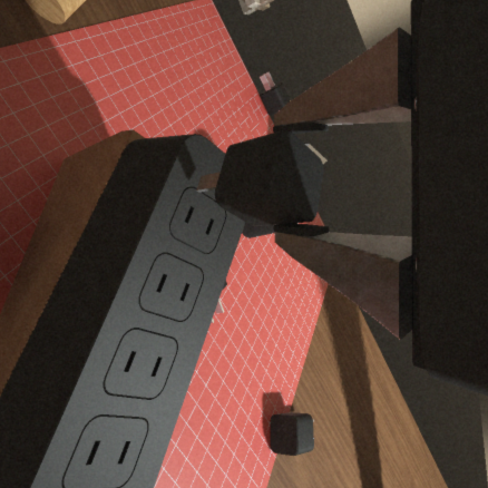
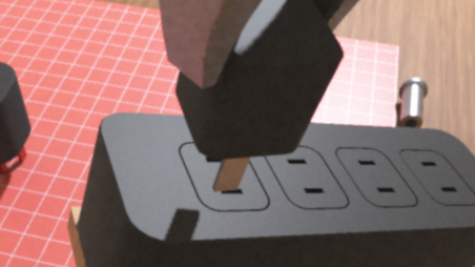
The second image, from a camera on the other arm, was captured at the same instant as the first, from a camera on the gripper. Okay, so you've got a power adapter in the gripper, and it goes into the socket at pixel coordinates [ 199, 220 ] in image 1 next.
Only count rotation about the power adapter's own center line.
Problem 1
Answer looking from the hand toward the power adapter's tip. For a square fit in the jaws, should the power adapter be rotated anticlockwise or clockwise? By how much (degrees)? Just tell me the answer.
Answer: Anticlockwise, 29.1°
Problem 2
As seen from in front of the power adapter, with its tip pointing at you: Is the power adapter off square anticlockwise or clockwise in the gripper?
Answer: Anticlockwise
